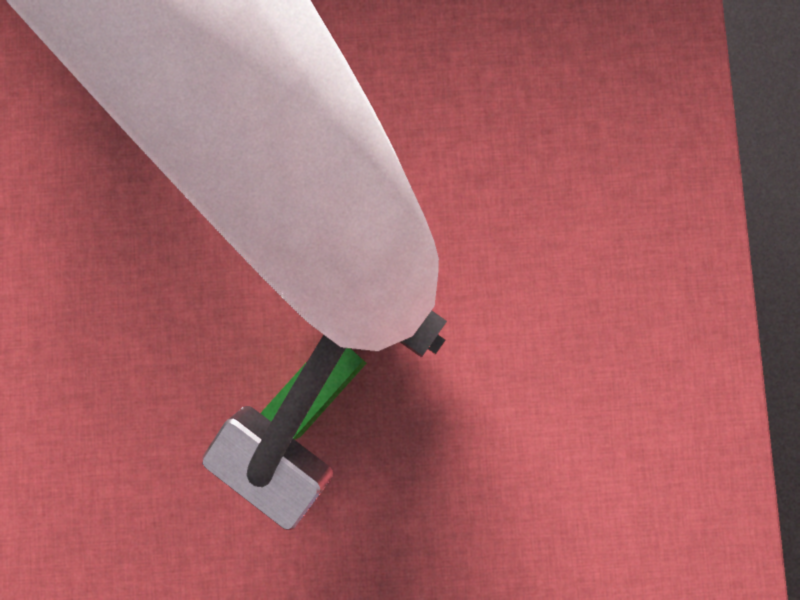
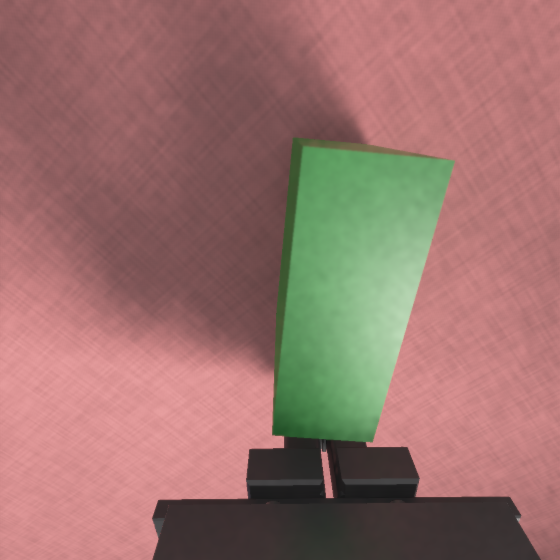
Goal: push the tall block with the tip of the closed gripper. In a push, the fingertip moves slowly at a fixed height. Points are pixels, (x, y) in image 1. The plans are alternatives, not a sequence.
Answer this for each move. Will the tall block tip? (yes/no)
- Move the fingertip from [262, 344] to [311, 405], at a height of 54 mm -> yes
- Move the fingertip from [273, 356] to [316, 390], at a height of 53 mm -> yes
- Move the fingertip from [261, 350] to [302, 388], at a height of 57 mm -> yes
